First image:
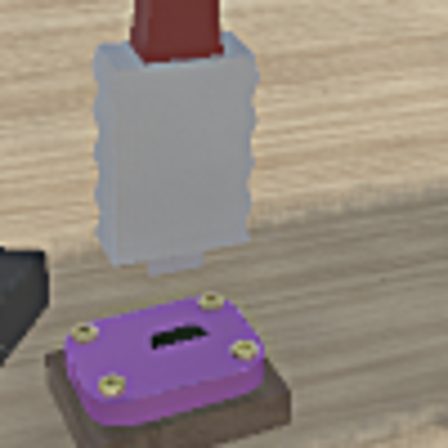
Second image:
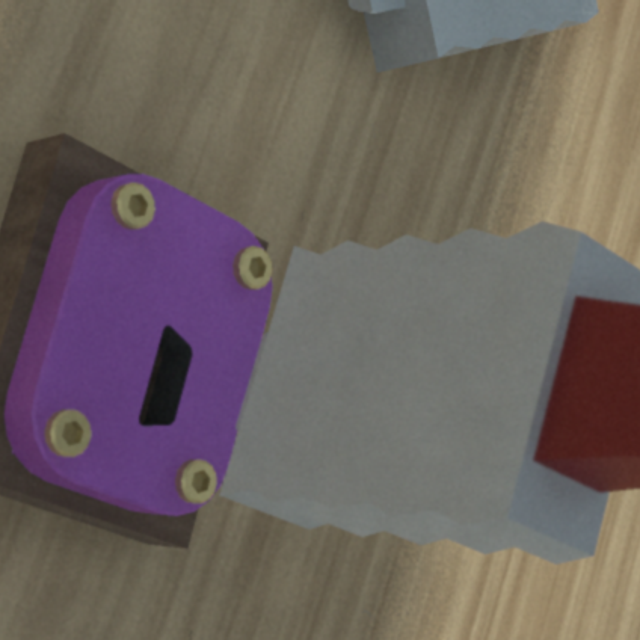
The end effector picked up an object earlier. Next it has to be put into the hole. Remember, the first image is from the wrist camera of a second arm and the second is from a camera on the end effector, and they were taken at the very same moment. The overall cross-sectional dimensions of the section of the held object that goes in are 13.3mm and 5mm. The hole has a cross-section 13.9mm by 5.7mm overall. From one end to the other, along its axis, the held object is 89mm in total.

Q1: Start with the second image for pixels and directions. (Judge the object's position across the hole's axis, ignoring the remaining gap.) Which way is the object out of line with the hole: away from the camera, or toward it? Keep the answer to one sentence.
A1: It is out of line away from the camera.

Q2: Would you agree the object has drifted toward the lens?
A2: No

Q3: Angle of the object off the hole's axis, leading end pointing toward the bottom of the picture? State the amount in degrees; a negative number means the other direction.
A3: -1

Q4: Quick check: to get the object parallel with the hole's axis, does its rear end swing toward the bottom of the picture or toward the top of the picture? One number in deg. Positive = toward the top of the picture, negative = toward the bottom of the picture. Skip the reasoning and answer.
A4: 1

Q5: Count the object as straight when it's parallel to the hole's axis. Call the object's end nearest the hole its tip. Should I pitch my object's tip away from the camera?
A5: No.

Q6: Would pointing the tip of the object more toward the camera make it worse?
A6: No
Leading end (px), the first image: x=172, y=266
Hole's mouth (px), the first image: x=177, y=335
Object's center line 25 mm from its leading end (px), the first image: x=174, y=168
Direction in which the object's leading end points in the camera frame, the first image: [-0.09, 0.85, 0.52]
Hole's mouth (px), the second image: x=167, y=380
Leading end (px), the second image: x=263, y=387
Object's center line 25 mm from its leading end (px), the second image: x=397, y=390
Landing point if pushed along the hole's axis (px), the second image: x=179, y=388
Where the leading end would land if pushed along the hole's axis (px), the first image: x=175, y=329
